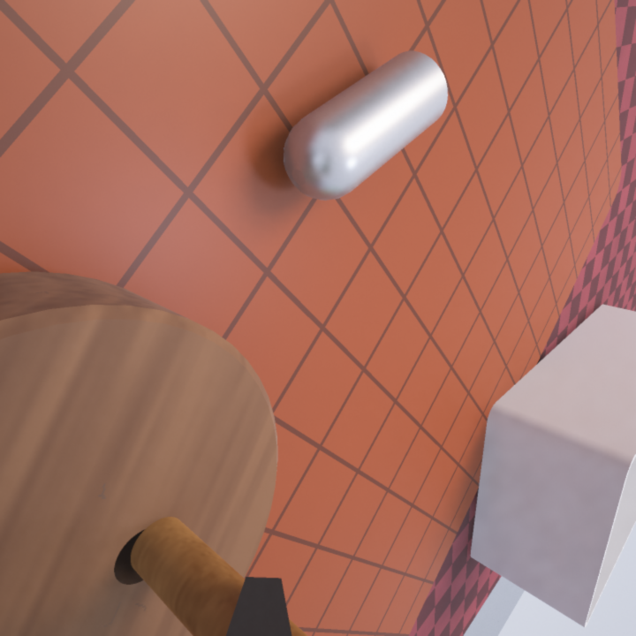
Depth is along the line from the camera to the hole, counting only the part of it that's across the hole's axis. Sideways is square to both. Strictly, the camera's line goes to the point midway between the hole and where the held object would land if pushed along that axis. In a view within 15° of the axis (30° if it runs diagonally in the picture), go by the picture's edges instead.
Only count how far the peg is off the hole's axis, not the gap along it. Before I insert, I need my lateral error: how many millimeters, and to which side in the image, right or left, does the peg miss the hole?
3 mm, right
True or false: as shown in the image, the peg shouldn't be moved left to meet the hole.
False
